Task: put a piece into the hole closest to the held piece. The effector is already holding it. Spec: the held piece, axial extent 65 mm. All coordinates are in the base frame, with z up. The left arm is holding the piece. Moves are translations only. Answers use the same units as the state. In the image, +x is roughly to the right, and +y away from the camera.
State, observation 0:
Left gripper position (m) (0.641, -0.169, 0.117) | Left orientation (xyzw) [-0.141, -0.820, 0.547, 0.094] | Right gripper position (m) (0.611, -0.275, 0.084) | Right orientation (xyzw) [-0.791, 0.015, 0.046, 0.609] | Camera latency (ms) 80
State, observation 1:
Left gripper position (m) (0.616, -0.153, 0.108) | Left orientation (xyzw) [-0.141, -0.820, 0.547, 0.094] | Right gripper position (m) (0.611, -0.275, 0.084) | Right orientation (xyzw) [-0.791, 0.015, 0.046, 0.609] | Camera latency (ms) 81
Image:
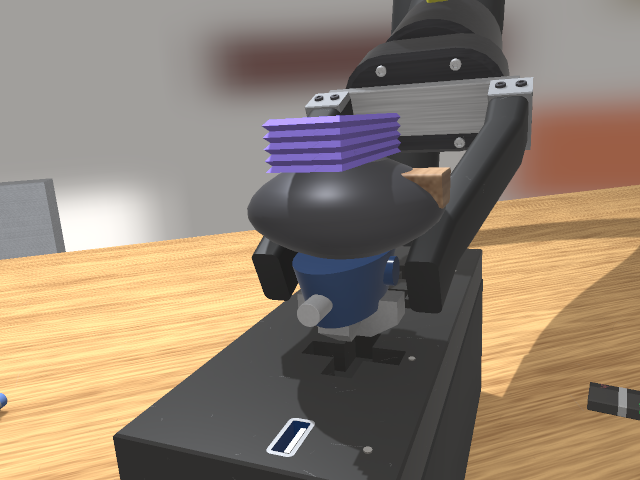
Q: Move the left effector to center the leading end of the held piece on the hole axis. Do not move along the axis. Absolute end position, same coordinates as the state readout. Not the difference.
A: (0.616, -0.153, 0.108)

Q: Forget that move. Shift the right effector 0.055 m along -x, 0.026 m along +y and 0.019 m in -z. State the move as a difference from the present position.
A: (-0.055, 0.026, -0.019)
